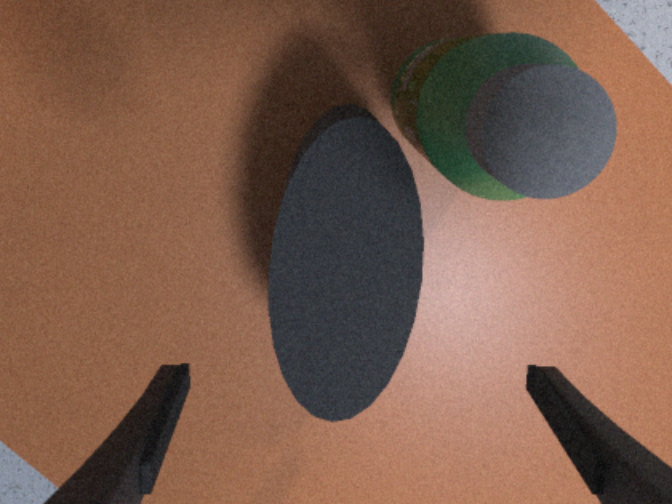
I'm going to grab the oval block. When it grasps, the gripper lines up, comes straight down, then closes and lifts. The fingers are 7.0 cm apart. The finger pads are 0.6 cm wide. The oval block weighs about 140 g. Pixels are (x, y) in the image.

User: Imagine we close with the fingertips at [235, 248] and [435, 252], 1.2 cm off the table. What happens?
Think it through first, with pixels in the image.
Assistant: Way in: clear.
The fingers overlap it by 3.3 cm from their tips.
Width at the pads: 4.5 cm
Once gripped, the pads press on it head-on.
Weight: about 140 g
Center of mass: [341, 251], 0.3 cm horizontally from the middle of where it's gripped
The pads can hold that.
Answer: It's held firmly, and lifts cleanly.
